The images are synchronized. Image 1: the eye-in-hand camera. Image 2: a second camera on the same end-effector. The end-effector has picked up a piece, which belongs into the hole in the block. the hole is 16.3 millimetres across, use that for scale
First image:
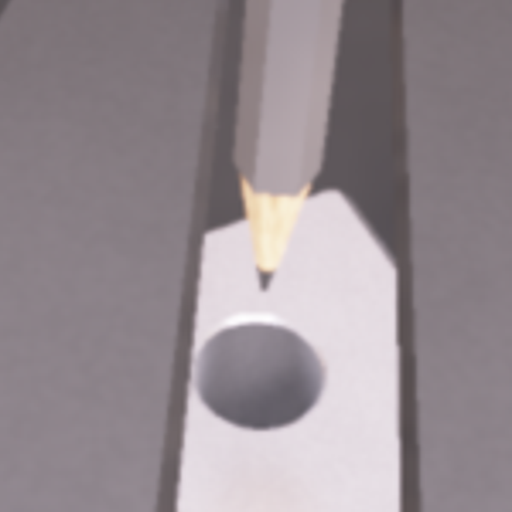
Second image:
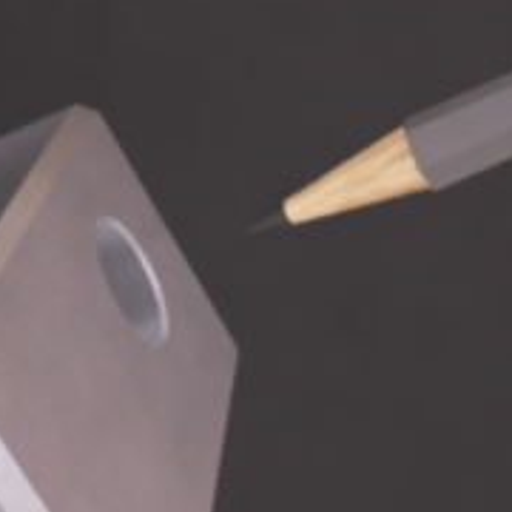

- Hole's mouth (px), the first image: (258, 370)
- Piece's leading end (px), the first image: (264, 288)
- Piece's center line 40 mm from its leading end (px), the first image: (287, 67)
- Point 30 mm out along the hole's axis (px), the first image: (262, 198)
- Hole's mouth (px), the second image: (132, 280)
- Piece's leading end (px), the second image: (247, 231)
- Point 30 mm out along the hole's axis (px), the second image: (358, 174)
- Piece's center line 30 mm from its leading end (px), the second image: (467, 134)
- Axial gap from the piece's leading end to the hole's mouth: 14.8 mm
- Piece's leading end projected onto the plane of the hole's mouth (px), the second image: (134, 283)
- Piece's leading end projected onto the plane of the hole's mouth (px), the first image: (261, 370)
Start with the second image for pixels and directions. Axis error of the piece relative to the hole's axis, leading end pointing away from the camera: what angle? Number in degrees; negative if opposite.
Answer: +7
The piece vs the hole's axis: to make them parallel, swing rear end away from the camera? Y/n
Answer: Yes
